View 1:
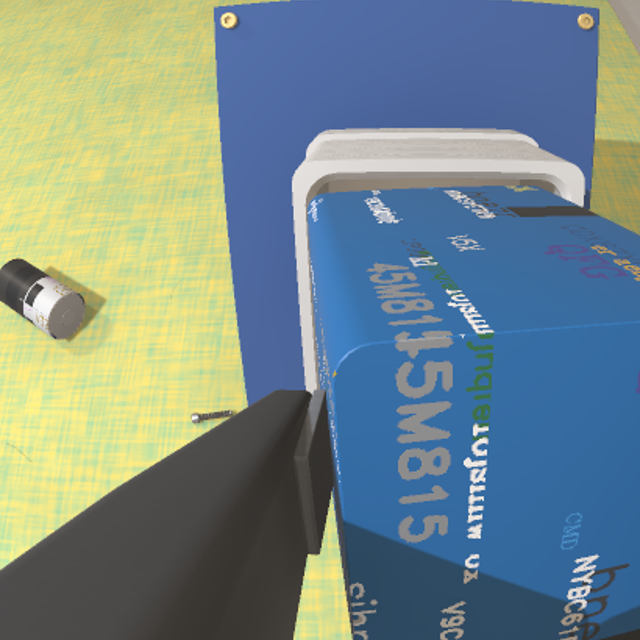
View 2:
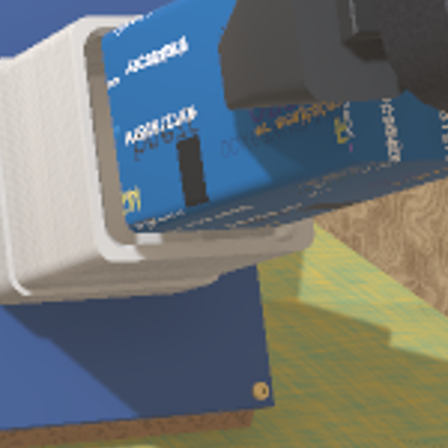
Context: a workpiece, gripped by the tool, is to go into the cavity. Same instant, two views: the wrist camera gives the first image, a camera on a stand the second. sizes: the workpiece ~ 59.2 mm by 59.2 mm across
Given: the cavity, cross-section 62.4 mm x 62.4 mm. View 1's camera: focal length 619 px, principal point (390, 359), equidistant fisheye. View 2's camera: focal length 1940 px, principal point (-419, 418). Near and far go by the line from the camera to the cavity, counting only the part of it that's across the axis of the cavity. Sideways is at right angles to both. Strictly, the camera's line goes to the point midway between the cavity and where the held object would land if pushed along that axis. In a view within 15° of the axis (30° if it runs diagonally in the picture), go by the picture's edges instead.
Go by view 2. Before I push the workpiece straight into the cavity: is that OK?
Not yet. Tilt the workpiece's back end 7° toward the viewer, pivoting on its leading end. Move the workpiece 2.1 mm away from the viewer. Then push it straight in.
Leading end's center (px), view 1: (432, 304)
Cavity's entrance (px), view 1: (440, 299)
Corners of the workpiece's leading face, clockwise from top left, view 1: (306, 194), (548, 185), (533, 396), (322, 417)
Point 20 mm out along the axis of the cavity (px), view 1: (448, 330)
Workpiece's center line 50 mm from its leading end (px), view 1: (492, 400)
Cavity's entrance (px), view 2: (194, 134)
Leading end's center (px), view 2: (195, 130)
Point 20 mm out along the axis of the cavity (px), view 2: (233, 118)
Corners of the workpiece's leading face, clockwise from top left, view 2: (99, 31), (261, 32), (289, 226), (126, 234)
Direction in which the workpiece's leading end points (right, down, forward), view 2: [-0.37, 0.11, 0.92]
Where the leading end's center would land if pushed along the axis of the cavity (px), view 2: (187, 134)
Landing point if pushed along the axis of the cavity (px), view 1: (430, 298)
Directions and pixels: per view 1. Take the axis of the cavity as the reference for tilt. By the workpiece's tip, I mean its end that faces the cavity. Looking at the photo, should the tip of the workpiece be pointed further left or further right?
It should be pointed further right.
